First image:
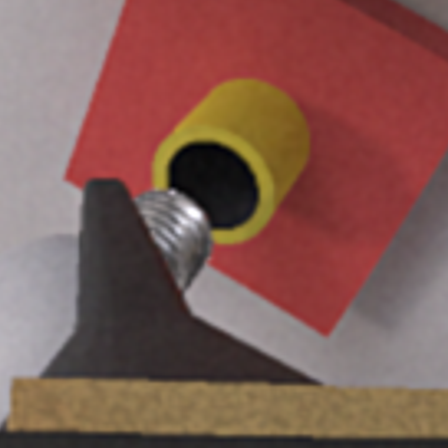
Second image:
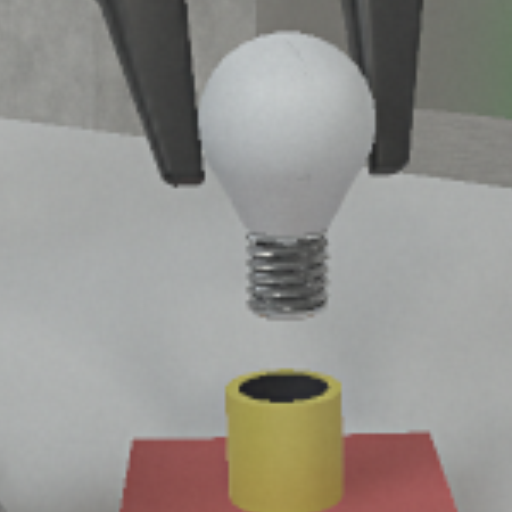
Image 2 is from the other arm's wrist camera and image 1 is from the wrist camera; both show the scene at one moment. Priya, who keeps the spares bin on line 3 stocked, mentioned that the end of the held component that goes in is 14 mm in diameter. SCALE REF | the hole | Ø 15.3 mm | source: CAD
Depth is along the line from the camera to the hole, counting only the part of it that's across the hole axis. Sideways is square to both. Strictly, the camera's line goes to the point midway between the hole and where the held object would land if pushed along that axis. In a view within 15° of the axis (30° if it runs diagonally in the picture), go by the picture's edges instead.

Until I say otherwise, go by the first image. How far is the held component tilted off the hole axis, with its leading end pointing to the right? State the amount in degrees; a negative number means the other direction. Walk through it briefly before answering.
Leading end at (169, 230)
10 mm back along its center line: (140, 266)
If it were straight, that would be at (140, 266)
The difference has a component of 0.0 px to the left
At about 7.52 px/mm, that's 0.0 / 7.52 = 0.0 mm
Its rear end leans asin(0.0 / 10) = 0° that way
=> 0
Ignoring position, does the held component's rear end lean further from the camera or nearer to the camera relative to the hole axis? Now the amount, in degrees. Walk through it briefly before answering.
If it were straight, the held component would be seen about 38° from end-on
It's seen about 38° from end-on
Its rear end leans 38 - 38 = 0°
=> 0°
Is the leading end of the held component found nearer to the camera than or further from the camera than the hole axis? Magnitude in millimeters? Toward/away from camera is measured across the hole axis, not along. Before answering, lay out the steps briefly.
The first image: leading end at (169, 230), hole at (212, 186)
The second image: leading end at (287, 309), hole at (283, 387)
Let g be the gap along the axis, d the offset away from the first image's camera, and s the offset to the right in the first image
s ≈ -0.7 mm
In the first image it looks 8.7 mm out along the axis: 0.57 g + 0.82 d = 8.7
In the second image it looks 12.9 mm out along the axis: 0.95 g - 0.06 d + 0.32 s = 12.9
Solving: g = 13.9 mm, d = 1.0 mm
=> 1.0 mm further
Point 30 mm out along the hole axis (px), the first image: (128, 289)
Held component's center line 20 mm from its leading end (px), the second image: (286, 189)
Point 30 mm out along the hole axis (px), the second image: (281, 212)
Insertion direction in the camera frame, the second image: [-0.04, 0.97, 0.24]
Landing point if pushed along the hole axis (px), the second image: (288, 389)
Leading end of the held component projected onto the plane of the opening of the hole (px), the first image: (205, 187)
